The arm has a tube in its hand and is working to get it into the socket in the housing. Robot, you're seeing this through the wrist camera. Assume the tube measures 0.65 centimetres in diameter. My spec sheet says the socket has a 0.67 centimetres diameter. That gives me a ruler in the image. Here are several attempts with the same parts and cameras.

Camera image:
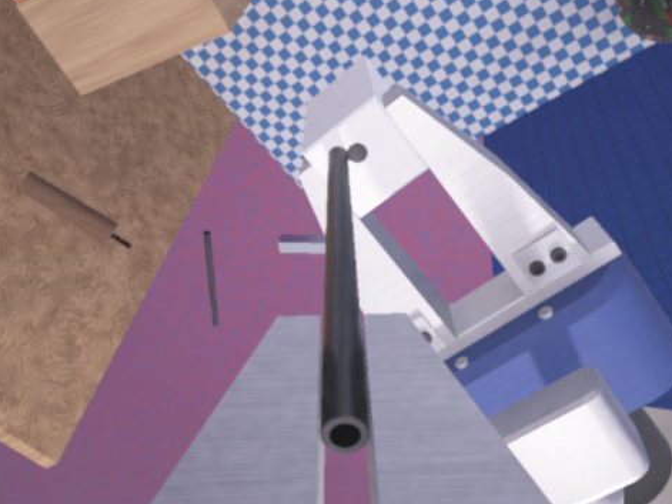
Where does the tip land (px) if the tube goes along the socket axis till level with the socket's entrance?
(337, 154)
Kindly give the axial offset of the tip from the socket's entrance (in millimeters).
1 mm

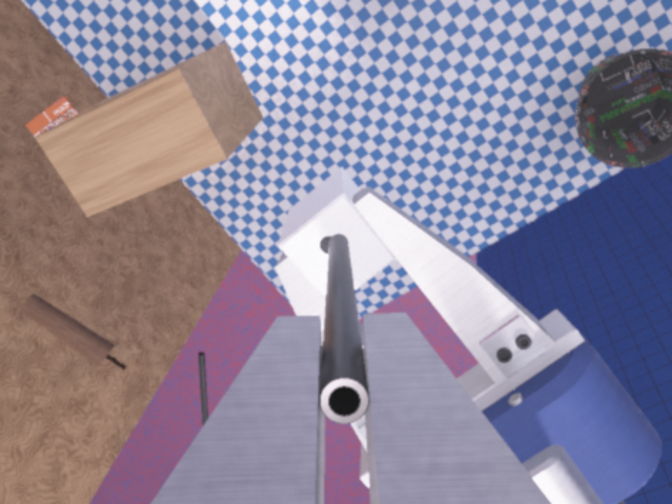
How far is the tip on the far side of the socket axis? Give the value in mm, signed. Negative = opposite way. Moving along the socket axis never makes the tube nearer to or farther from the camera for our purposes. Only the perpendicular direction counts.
-3
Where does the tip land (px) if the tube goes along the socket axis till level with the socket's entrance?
(338, 237)
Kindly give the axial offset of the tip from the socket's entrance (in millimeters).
7 mm

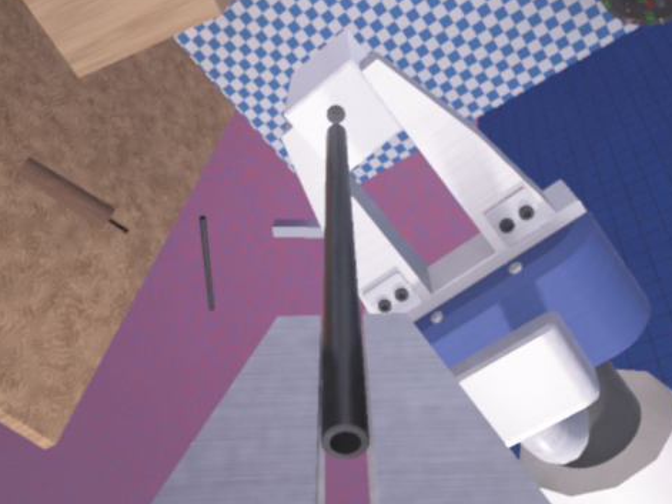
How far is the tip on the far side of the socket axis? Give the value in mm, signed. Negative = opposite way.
0
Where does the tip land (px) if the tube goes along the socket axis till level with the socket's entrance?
(335, 114)
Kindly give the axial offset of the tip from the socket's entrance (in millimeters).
20 mm

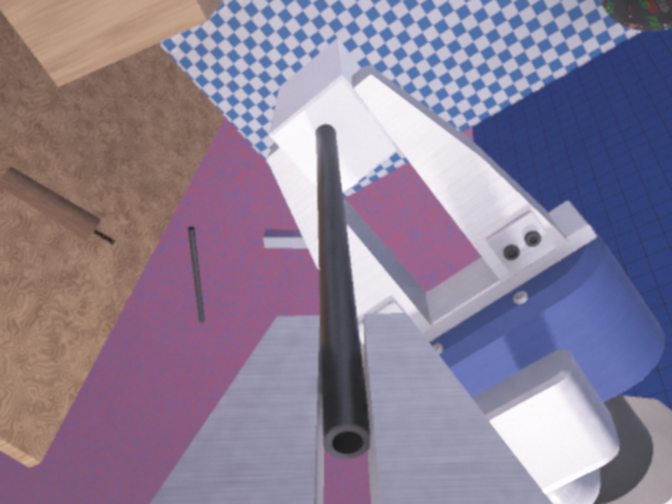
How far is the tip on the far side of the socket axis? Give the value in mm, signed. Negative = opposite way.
0
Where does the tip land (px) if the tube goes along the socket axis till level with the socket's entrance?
(325, 134)
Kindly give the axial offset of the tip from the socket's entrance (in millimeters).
0 mm

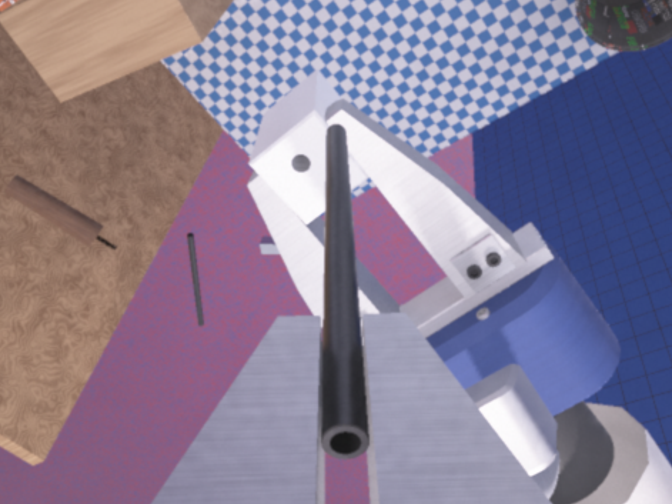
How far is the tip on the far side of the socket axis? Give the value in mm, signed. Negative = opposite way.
-15
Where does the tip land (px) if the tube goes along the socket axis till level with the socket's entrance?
(335, 122)
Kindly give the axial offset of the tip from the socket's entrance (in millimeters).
12 mm

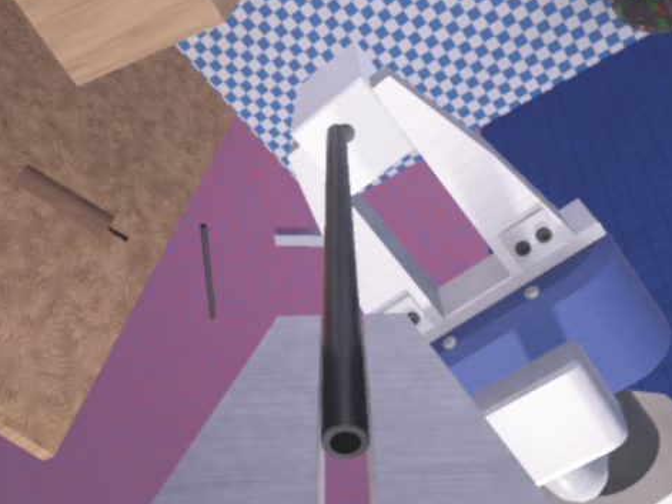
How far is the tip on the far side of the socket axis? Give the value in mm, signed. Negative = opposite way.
-3
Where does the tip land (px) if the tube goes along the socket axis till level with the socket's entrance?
(336, 126)
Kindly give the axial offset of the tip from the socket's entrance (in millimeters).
7 mm

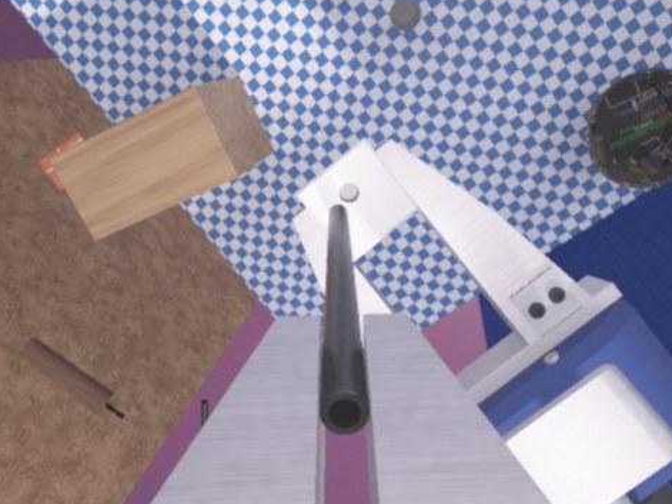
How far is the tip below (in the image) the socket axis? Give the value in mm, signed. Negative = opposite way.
7
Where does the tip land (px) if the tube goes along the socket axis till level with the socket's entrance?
(338, 213)
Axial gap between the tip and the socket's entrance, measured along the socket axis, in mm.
Can't tell exactly when looking along the axis: about 0 to 12 mm. A look from the side would settle it.

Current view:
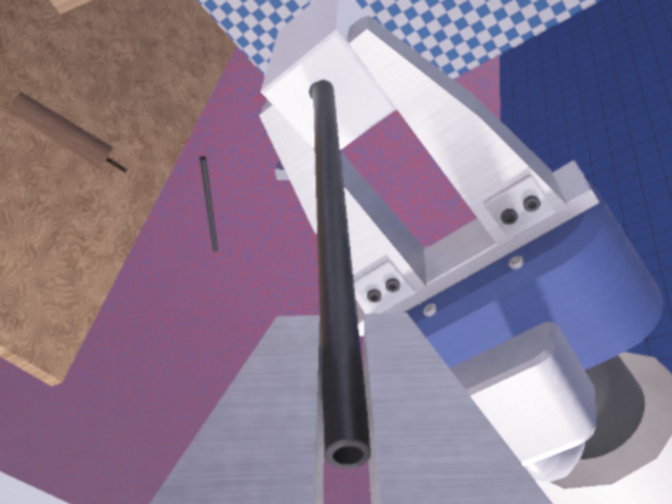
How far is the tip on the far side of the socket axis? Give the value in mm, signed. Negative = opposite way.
-1
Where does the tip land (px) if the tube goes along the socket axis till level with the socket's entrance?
(323, 89)
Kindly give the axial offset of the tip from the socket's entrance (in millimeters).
0 mm
